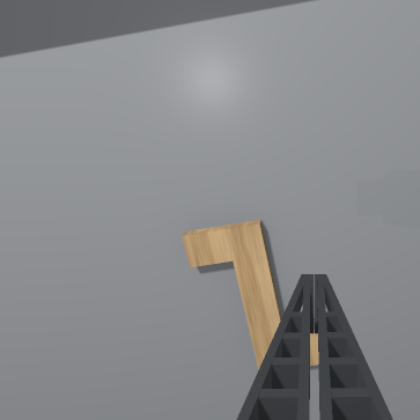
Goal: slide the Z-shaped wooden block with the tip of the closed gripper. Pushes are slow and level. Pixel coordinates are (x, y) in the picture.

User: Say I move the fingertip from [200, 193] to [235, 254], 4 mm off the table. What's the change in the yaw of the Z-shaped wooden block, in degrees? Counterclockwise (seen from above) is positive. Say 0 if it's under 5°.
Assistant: 0
